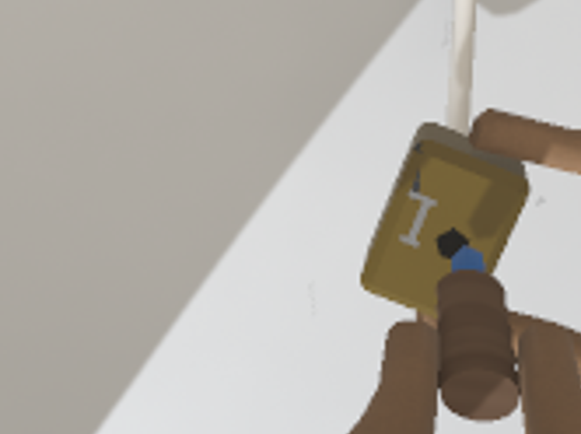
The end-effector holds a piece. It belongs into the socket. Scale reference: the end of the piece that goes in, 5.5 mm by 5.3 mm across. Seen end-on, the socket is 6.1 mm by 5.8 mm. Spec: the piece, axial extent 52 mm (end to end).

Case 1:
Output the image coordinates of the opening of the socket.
(452, 244)
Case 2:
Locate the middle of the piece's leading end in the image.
(467, 260)
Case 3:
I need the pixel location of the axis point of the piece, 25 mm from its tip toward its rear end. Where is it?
(472, 315)
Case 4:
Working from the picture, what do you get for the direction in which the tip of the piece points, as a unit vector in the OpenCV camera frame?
[0.00, -0.43, 0.90]
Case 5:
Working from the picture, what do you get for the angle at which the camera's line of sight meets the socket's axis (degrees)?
18 degrees
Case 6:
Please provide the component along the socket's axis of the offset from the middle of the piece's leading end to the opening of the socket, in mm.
3.7 mm
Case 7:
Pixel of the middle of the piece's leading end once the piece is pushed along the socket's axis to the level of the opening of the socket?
(467, 253)
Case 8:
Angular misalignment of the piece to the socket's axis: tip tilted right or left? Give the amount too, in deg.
Left, 1 degree
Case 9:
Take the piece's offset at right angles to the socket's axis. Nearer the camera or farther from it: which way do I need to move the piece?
Nearer the camera.
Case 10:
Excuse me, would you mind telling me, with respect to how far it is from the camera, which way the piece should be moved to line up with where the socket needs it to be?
Nearer the camera
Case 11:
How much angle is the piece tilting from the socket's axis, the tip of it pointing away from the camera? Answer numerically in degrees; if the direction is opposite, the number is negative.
-1
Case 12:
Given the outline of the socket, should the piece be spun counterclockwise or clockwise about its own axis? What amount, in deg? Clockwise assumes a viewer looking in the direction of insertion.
Unclear from this view: probably between 31 degrees clockwise and 3 degrees clockwise. A closer look or another angle would help.
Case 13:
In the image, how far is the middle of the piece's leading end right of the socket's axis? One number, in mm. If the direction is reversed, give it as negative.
2.6
